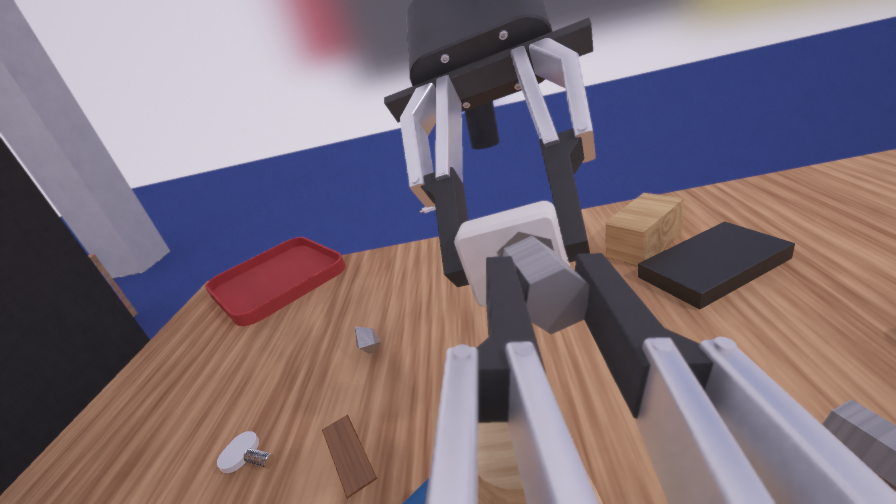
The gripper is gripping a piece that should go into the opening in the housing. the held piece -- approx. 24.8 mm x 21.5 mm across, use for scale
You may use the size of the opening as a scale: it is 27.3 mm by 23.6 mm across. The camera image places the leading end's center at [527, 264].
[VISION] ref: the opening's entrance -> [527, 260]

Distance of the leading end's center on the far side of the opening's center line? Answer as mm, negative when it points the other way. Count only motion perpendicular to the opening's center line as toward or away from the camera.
-0.1

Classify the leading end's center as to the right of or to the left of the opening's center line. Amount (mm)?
0.0 mm

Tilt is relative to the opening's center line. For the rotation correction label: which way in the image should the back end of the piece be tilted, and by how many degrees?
Left, 17°

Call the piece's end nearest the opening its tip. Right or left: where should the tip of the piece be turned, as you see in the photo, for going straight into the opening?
right

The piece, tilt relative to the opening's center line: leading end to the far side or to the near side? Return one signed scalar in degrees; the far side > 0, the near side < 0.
4

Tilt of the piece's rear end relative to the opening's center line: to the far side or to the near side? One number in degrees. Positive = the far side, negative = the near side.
-4

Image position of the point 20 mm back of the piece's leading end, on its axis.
[542, 283]

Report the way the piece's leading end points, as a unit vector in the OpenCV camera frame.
[-0.11, -0.34, 0.93]

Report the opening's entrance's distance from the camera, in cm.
17.7 cm

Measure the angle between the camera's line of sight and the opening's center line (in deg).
25

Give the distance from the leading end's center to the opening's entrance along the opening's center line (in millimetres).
3.8

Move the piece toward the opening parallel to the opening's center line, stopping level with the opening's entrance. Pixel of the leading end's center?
[527, 260]

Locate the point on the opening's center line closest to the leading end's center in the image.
[527, 264]

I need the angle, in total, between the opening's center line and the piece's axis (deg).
17

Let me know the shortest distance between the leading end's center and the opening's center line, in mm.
0.1
